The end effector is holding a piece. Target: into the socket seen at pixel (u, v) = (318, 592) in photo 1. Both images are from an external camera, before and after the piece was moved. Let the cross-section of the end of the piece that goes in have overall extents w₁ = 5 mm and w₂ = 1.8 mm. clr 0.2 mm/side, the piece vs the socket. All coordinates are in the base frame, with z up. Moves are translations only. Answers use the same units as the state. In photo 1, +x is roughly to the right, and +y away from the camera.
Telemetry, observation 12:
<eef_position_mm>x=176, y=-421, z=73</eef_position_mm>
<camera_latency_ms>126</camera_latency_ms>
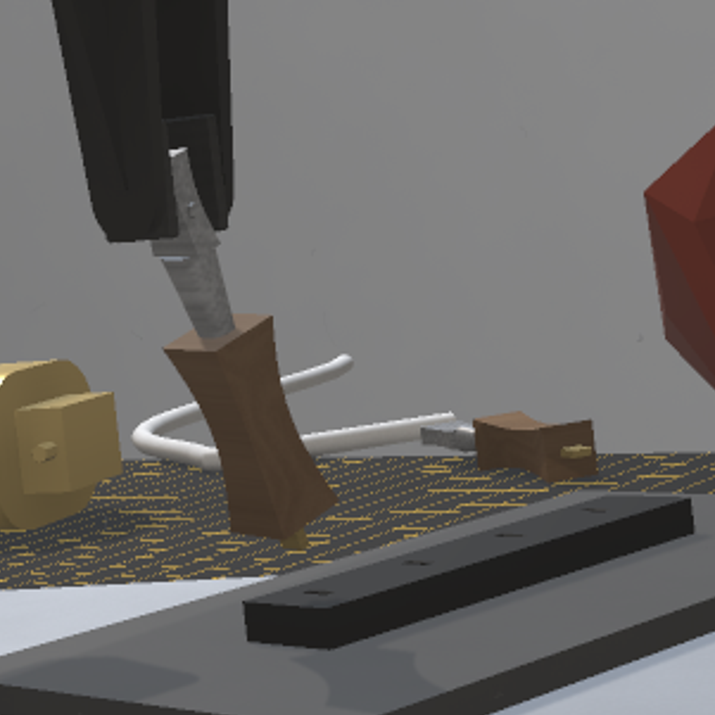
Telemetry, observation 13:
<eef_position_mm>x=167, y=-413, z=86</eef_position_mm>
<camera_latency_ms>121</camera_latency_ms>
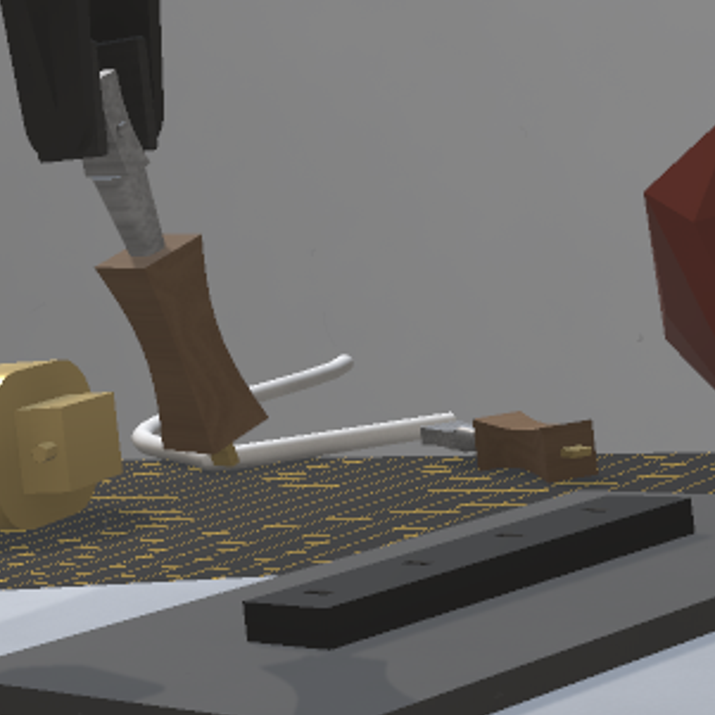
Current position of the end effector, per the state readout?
x=167, y=-413, z=86

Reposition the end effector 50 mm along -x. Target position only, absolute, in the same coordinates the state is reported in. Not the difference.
x=117, y=-413, z=86

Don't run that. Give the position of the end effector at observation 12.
x=176, y=-421, z=73
